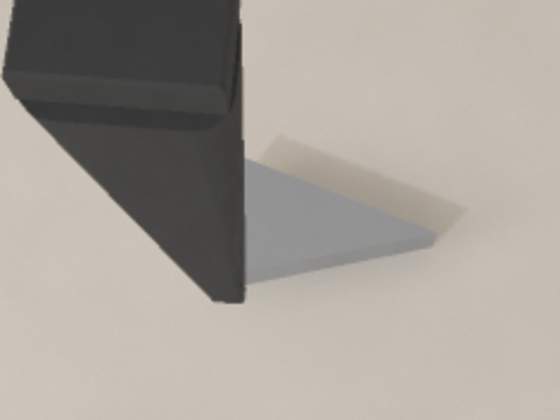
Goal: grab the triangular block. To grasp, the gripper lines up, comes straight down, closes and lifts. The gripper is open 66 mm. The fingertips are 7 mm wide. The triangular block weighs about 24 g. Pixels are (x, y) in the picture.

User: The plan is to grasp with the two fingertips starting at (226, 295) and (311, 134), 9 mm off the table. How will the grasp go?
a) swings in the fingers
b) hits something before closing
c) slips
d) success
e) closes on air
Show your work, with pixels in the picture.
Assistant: Way in: clear.
The fingers overlap it by 9 mm from their tips.
Width at the pads: 40 mm
Once gripped, the pads press on it head-on.
Weight: about 24 g
Center of mass: (303, 228), 16 mm horizontally from the middle of where it's gripped
The pads can hold that.
Answer: d
